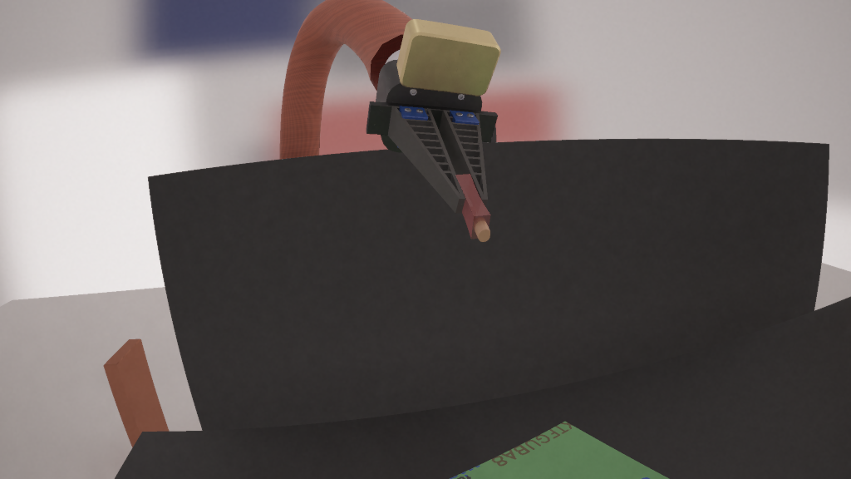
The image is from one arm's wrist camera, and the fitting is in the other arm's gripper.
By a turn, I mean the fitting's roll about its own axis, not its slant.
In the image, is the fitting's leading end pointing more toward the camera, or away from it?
Toward
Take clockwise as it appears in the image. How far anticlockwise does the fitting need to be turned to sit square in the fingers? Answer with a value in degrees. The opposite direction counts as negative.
-8
